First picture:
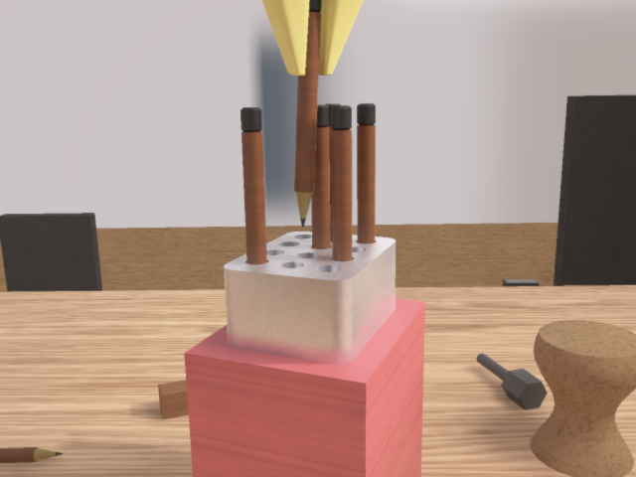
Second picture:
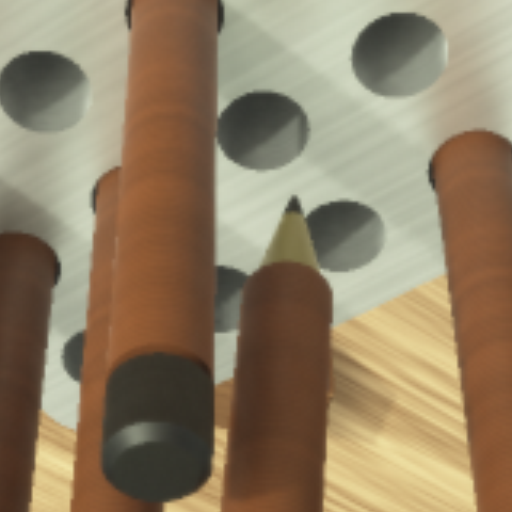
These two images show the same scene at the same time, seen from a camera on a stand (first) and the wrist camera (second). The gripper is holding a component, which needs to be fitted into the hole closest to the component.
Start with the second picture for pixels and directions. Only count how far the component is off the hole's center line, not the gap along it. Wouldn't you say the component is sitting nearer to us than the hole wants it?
Yes

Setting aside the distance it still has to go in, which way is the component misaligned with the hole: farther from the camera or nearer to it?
Nearer

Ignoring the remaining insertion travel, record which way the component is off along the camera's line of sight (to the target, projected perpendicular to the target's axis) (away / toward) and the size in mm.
Toward, 1 mm

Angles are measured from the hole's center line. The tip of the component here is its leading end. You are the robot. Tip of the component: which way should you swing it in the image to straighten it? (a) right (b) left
b

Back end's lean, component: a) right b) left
b

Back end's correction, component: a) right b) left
a

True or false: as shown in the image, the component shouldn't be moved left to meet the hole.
False

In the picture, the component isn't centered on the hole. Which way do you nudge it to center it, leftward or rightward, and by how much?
Leftward, 3 mm

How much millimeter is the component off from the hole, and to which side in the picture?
3 mm to the right
